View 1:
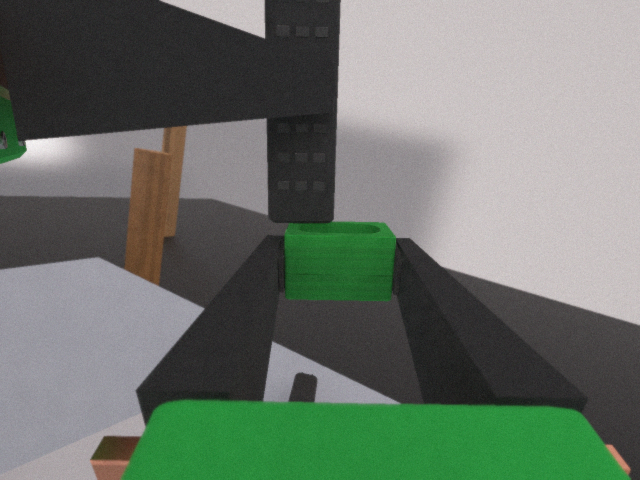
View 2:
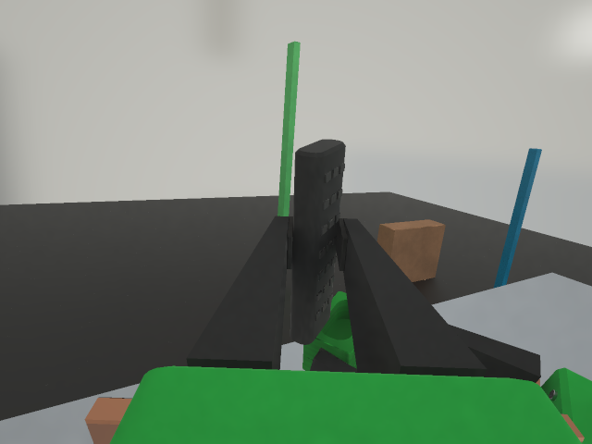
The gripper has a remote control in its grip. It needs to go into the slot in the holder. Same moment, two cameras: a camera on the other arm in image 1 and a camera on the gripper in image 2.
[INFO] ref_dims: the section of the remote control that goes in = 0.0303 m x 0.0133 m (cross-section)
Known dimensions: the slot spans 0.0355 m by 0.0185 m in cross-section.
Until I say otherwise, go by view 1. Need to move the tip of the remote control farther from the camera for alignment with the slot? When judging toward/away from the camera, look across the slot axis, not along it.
no
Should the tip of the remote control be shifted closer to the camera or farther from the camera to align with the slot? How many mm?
12 mm closer
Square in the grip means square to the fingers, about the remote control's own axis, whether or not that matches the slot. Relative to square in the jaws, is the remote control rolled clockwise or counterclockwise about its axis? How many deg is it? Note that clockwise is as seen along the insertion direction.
28° clockwise
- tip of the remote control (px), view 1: x=301, y=220
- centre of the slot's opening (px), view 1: x=338, y=228
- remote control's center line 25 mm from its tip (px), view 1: x=301, y=166
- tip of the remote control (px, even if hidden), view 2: x=310, y=327
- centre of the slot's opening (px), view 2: x=344, y=318
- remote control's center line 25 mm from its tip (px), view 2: x=312, y=290
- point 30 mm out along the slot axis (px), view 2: x=349, y=274
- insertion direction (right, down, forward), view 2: [-0.03, 0.90, 0.44]
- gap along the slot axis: 0 mm
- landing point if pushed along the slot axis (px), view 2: x=310, y=327
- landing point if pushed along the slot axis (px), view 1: x=301, y=221
